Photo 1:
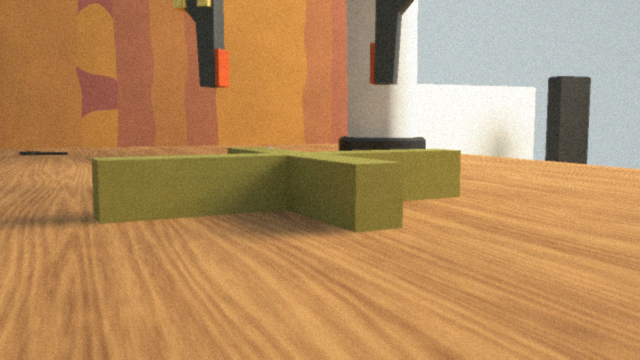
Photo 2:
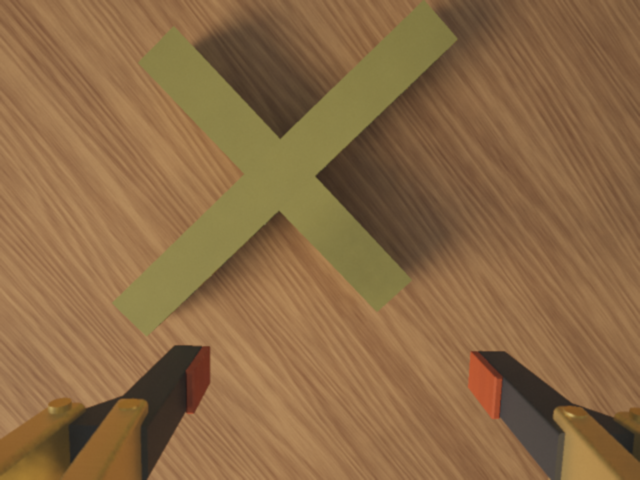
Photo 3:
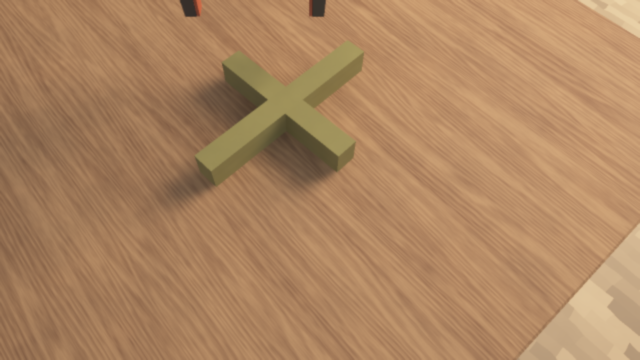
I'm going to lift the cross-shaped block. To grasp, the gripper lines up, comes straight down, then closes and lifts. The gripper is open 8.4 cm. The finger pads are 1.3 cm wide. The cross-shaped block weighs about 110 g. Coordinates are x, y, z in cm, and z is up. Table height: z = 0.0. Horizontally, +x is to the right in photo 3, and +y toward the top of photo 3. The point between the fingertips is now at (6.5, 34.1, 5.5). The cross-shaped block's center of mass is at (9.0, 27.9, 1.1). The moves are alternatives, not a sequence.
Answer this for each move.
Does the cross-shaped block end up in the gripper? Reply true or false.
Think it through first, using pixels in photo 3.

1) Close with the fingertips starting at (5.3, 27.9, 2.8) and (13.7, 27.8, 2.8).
Open fingertips: (236, 95) and (346, 98)
Their height above the table: 2.8 cm
Way in: clear.
Between the pads: nothing. They close 0.5 cm short of it.
Answer: false

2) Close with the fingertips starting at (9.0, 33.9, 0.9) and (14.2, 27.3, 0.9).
Open fingertips: (288, 56) and (351, 117)
Their height above the table: 0.9 cm
Way in: clear.
The fingers overlap it by 1.4 cm from their tips.
Width at the pads: 2.0 cm
Once gripped, the pads press on it about 5° from head-on.
Weight: about 110 g
Center of mass: (286, 109), 3.7 cm horizontally from the middle of where it's gripped
The pads can hold that.
Answer: true

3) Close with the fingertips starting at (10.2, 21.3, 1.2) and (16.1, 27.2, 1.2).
Open fingertips: (299, 181) and (376, 117)
Their height above the table: 1.2 cm
Way in: clear.
The fingers overlap it by 1.1 cm from their tips.
Width at the pads: 1.8 cm
Once gripped, the pads press on it head-on.
Weight: about 110 g
Center of mass: (286, 109), 5.6 cm horizontally from the middle of where it's gripped
The pads can hold that.
Answer: true
